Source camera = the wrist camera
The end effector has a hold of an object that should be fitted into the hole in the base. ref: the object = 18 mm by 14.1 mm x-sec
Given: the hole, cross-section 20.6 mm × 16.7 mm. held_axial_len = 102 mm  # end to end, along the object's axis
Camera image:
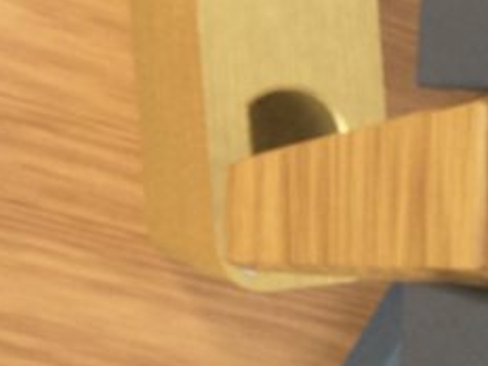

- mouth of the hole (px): (289, 148)
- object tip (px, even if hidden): (255, 214)
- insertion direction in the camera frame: [-0.24, -0.02, 0.97]
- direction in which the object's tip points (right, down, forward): [-0.15, 0.08, 0.99]
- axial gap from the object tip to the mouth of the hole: 19 mm
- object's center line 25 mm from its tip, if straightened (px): (313, 228)
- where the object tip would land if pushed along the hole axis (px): (218, 205)

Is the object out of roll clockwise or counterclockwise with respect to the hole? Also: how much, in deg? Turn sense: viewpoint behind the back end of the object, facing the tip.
8° clockwise

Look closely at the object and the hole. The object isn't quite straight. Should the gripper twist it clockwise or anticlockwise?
anticlockwise

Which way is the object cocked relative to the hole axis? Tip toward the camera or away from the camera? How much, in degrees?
6° away

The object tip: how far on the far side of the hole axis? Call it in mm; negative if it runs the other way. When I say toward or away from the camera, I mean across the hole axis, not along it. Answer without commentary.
-11

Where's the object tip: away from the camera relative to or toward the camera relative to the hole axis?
toward

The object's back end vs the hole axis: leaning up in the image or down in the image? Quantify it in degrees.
5° up

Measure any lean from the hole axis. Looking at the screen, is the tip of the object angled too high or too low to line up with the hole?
Too low

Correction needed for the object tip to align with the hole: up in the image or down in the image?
up

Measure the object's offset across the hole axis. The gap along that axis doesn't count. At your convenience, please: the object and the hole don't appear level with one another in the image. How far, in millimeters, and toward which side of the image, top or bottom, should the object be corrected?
Toward the top, 12 mm
